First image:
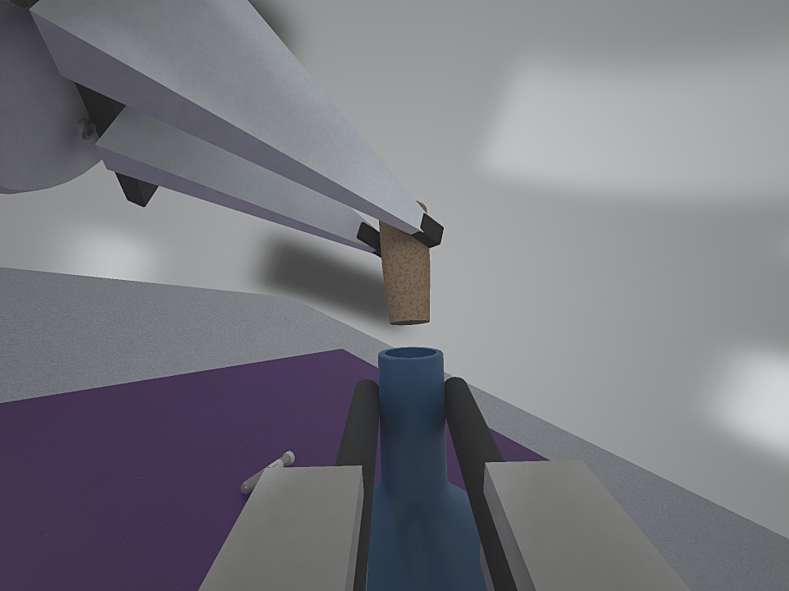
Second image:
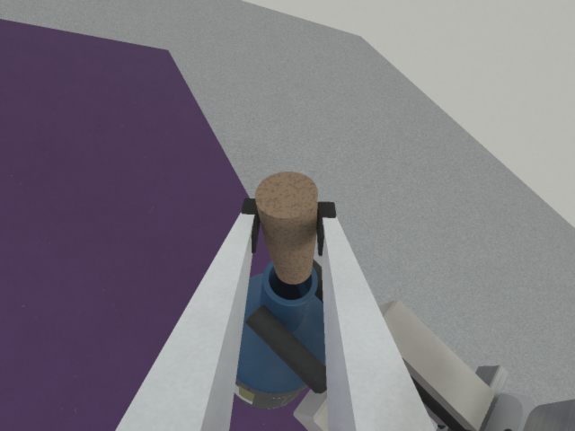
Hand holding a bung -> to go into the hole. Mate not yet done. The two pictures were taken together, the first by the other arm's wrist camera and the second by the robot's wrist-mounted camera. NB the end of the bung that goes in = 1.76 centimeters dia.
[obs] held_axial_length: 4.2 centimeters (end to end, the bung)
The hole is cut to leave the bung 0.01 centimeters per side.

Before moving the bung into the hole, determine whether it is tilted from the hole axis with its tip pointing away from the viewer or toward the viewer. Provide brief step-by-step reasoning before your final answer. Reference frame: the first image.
If it were straight, the bung would be seen about 85° from end-on
It's seen about 97° from end-on
Its rear end leans 97 - 85 = 12° away from the viewer, so its tip points toward the viewer
Answer: Toward
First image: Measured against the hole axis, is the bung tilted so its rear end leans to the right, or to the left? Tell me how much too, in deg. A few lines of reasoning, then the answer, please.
Tip at [409, 322]
30 mm back along its center line: [404, 242]
If it were straight, that would be at [407, 237]
The difference has a component of 3.1 px to the left
At about 2.77 px/mm, that's 3.1 / 2.77 = 1.1 mm
Its rear end leans asin(1.1 / 30) = 2° that way, so its tip points to the right
Answer: Left, 2 degrees
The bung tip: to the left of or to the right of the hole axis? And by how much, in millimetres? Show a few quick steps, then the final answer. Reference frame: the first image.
Tip at [409, 322], hole at [410, 352]
Gap along the axis ≈ 10.2 mm
Pushed straight in, it lands at [410, 352]
Its miss has a component of 0.3 px to the right
Scale that way ≈ 2.88 px/mm
Offset = 0.3 / 2.88 = 0.1 mm
Answer: Right, 0.1 mm
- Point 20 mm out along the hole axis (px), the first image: [408, 294]
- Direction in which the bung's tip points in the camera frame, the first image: [0.05, 0.97, -0.22]
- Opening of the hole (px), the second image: [290, 278]
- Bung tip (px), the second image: [293, 268]
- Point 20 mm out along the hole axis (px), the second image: [296, 256]
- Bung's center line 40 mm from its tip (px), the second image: [286, 198]
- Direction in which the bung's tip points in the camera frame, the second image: [0.06, 0.63, 0.78]
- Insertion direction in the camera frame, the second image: [-0.11, 0.54, 0.84]
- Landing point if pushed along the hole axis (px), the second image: [290, 278]
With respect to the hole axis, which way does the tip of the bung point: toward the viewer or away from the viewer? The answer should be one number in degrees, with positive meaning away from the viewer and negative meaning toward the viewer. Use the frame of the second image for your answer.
-3
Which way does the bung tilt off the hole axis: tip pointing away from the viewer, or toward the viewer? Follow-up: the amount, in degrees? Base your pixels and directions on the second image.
Toward, 3 degrees
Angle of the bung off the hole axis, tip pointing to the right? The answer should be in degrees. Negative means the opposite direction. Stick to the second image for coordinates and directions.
11
